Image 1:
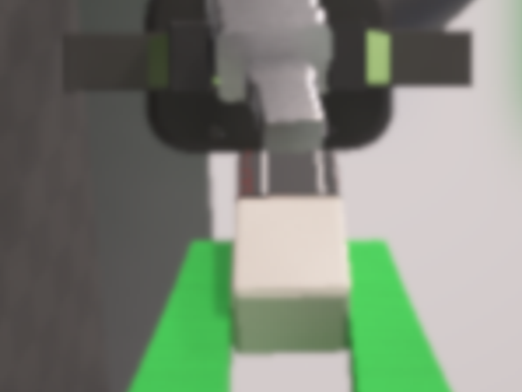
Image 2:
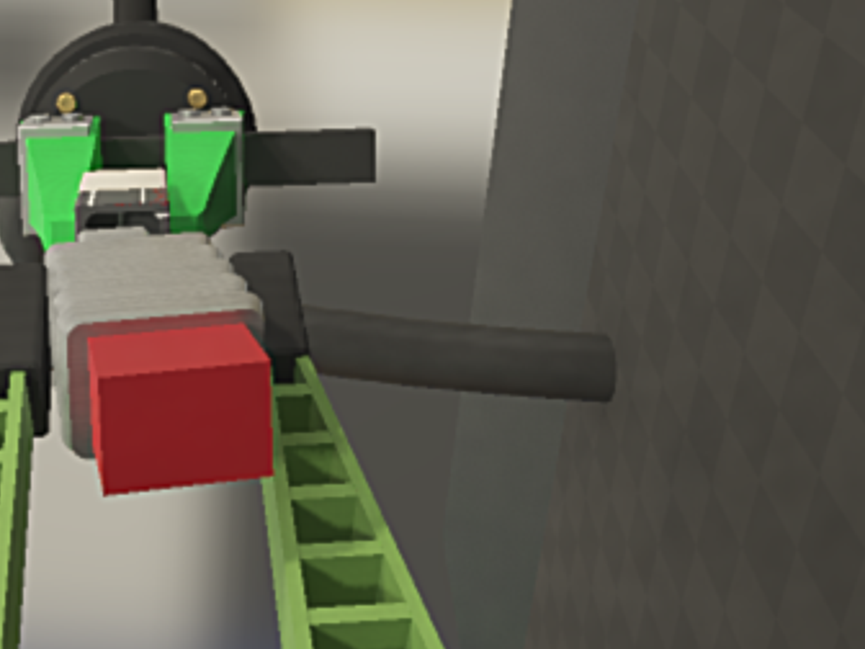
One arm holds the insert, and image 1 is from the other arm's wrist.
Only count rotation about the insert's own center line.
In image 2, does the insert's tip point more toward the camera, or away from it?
Away
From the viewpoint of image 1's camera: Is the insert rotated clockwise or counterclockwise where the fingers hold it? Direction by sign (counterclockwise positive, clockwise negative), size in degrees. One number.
0
